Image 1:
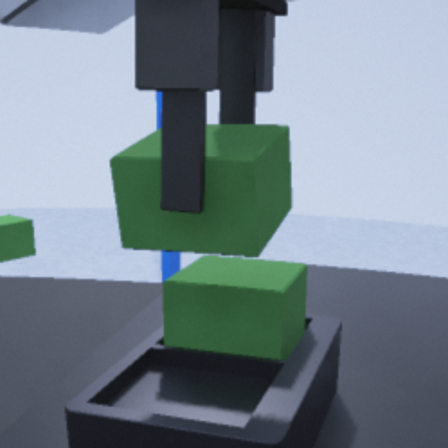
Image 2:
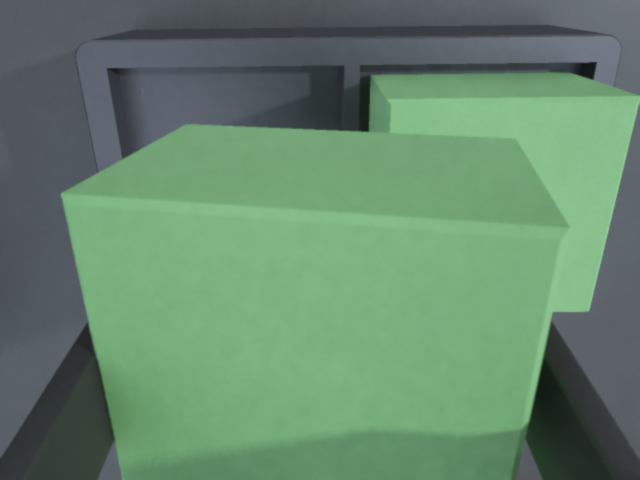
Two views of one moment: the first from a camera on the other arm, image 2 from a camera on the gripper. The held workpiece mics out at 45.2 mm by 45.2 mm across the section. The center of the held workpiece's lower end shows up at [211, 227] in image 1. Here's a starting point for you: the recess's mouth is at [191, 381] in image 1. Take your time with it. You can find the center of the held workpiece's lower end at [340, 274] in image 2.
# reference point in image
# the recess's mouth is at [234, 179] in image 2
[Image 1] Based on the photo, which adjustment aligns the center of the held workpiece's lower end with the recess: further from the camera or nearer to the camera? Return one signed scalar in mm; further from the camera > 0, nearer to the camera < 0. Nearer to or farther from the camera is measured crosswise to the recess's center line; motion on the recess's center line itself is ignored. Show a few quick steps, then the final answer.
Image 1: leading end at [211, 227], recess at [191, 381]
Image 2: leading end at [340, 274], recess at [234, 179]
Let g be the gap along the axis, d the offset away from image 1's camera, and s the offset to the right in image 1
s ≈ 7.3 mm
In image 1 it looks 51.6 mm out along the axis: 0.92 g + 0.4 d - 0.01 s = 51.6
In image 2 it looks 7.0 mm out along the axis: 0.35 g - 0.66 d + 0.66 s = 7.0
Solving: g = 46.8 mm, d = 21.5 mm
Answer: -21.5
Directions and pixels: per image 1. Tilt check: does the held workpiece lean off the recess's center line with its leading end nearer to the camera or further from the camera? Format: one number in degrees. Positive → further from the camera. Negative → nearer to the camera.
10
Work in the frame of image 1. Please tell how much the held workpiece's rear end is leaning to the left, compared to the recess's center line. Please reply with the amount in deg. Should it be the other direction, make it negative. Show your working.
Leading end at [211, 227]
20 mm back along its center line: [206, 170]
If it were straight, that would be at [210, 168]
The difference has a component of 4.2 px to the left
At about 3.08 px/mm, that's 4.2 / 3.08 = 1.4 mm
Its rear end leans asin(1.4 / 20) = 4° that way, so its leading end points to the right
Answer: 4
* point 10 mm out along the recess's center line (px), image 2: [228, 194]
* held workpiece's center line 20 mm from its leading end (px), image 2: [317, 351]
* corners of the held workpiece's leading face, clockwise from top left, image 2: [194, 128], [507, 142], [468, 401], [218, 370]
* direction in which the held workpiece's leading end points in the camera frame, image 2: [0.18, -0.41, 0.89]
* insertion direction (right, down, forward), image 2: [-0.01, -0.43, 0.90]
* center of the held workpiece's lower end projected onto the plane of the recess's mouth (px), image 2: [331, 177]
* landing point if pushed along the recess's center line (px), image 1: [212, 357]
